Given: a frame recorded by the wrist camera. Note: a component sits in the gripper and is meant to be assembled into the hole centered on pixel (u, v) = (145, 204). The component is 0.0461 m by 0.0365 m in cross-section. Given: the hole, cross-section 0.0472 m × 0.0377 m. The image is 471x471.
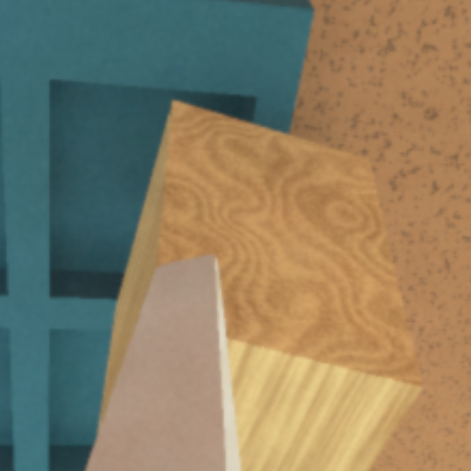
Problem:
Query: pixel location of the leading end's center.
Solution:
(233, 238)
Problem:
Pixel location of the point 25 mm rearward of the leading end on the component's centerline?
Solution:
(234, 317)
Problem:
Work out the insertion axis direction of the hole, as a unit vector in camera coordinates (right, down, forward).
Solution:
[-0.14, -0.71, 0.69]
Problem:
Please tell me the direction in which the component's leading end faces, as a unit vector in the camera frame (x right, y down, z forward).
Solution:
[0.00, -0.71, 0.70]
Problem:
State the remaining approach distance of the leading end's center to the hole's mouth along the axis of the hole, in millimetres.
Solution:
11.8 mm
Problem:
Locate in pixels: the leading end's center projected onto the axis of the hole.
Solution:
(150, 236)
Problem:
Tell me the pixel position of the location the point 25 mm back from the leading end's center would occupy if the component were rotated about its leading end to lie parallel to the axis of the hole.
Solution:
(254, 318)
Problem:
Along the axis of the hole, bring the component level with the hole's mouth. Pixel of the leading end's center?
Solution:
(225, 206)
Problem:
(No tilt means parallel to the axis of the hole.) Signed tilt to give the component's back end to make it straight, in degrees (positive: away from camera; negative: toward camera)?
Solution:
+2°
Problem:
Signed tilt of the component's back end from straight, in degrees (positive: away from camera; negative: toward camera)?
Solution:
-2°
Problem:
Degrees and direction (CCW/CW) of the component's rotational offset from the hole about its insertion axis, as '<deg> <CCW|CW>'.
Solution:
9 CW
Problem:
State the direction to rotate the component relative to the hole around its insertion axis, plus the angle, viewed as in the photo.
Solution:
counterclockwise, 9°
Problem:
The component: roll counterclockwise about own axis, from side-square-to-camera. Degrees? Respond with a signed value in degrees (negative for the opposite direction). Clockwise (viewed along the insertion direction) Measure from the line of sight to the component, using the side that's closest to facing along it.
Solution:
-18
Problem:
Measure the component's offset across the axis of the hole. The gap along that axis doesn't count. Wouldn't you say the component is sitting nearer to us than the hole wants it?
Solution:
No
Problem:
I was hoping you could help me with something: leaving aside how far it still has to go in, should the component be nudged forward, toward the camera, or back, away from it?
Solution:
forward
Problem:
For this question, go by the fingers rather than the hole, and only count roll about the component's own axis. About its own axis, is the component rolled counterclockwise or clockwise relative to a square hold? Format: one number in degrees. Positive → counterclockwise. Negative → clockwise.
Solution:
-31
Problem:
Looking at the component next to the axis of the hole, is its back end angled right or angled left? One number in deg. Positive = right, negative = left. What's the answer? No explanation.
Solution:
-8
